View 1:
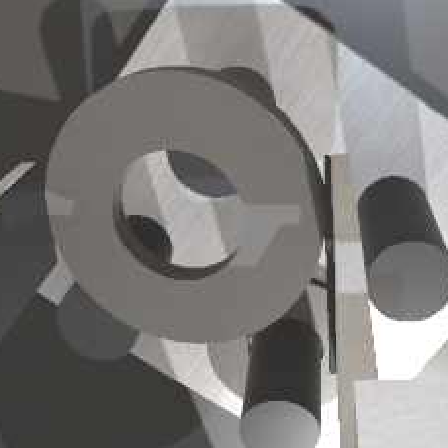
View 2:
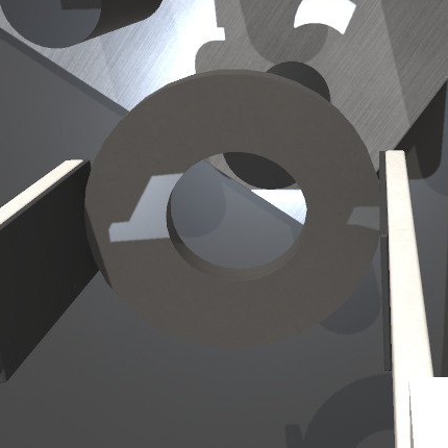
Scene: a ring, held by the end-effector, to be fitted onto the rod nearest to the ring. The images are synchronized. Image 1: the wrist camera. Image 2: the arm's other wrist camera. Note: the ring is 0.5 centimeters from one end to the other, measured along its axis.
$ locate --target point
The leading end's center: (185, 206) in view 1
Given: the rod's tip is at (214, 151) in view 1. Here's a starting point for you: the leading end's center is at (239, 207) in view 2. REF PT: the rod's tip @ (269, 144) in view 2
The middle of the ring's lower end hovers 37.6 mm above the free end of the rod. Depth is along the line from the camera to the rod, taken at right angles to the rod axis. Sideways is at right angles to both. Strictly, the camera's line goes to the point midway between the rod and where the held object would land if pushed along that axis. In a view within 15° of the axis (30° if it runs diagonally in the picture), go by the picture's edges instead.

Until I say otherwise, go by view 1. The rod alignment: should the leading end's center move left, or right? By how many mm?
right, 0.4 mm
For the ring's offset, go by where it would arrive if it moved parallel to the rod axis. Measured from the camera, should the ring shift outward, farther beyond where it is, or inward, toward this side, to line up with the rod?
Outward
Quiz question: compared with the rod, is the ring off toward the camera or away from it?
Toward it
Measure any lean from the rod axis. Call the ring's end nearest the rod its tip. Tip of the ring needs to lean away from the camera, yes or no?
Yes
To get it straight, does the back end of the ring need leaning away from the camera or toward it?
Toward the camera
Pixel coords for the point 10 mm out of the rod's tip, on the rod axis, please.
(207, 164)
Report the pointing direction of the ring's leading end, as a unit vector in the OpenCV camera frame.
[0.11, -0.29, 0.95]
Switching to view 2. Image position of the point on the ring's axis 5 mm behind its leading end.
(237, 218)
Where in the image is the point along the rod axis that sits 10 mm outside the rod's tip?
(262, 157)
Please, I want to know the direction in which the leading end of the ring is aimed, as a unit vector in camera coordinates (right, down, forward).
[-0.13, -0.28, 0.95]
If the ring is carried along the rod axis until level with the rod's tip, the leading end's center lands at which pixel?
(269, 148)
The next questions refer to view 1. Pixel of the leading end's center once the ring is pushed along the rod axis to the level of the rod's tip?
(214, 147)
